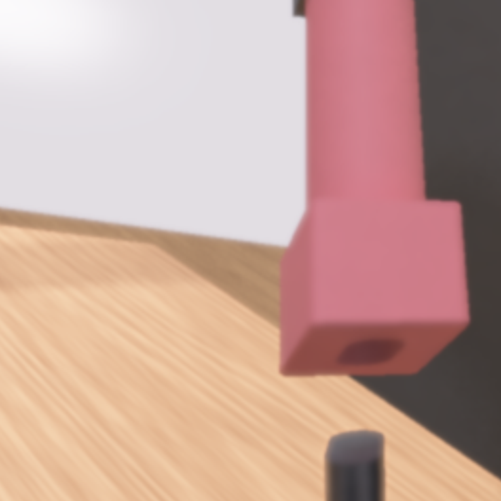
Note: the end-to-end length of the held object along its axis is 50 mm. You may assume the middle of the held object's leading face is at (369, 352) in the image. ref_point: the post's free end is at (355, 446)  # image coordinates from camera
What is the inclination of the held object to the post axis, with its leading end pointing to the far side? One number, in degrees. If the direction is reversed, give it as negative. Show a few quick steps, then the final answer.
If it were straight, the held object would be seen about 78° from end-on
It's seen about 103° from end-on
Its back end leans 103 - 78 = 25° to the far side, so its leading end points to the near side
Final answer: -25

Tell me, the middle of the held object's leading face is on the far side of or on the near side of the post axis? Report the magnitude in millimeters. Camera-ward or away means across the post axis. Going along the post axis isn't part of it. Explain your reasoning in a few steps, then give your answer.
Leading end at (369, 352), post at (355, 446)
Gap along the axis ≈ 6.4 mm
Pushed straight on, it lands at (371, 435)
Its miss has a component of 9.8 px to the far side
Scale that way ≈ 3.85 px/mm
Offset = 9.8 / 3.85 = 2.5 mm
Final answer: far side, 2.5 mm

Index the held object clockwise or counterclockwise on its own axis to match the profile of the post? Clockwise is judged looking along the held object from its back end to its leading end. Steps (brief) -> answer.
Across its leading end, its midline runs from (293, 354) to (442, 351)
Matched to the post, that would run from (292, 359) to (445, 346)
So it's rolled about 16° counterclockwise
Final answer: clockwise

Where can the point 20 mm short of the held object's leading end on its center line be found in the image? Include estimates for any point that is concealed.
(362, 122)

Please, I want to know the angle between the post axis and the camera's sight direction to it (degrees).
74°

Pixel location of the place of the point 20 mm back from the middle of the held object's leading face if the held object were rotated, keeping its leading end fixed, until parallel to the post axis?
(366, 99)

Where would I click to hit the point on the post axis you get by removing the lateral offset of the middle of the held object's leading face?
(354, 360)

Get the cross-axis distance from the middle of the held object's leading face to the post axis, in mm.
2.8 mm
